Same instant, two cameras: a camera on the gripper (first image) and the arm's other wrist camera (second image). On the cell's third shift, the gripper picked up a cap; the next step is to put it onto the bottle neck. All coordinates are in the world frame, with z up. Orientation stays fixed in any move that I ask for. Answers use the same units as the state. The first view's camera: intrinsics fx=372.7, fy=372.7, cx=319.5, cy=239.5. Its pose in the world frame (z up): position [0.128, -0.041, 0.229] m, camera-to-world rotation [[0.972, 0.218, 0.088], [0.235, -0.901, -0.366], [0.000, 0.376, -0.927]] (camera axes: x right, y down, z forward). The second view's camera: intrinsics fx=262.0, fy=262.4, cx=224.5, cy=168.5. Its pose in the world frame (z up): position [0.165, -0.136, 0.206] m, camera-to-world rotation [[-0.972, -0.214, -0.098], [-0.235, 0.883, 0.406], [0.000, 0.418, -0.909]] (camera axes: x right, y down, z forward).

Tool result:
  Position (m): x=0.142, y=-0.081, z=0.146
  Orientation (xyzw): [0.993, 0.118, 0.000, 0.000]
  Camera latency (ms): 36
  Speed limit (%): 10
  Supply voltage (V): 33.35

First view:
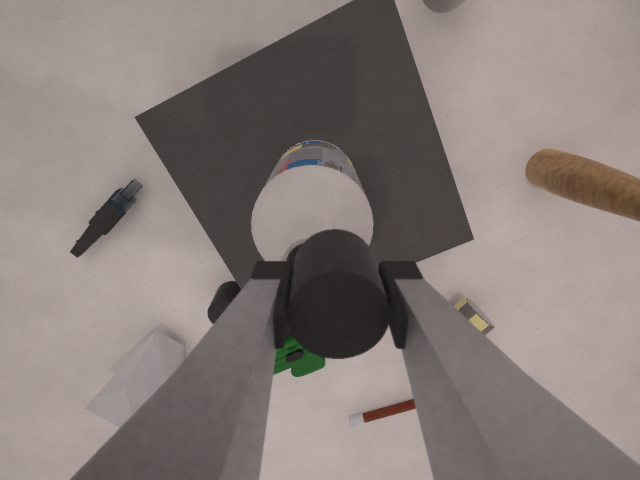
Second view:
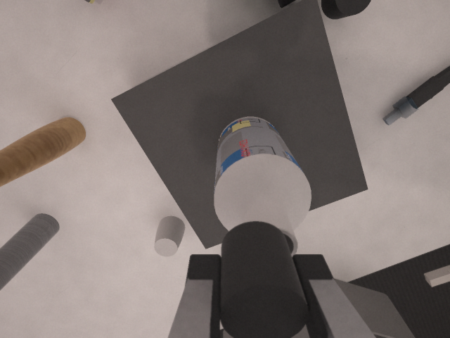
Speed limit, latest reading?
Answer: 10%
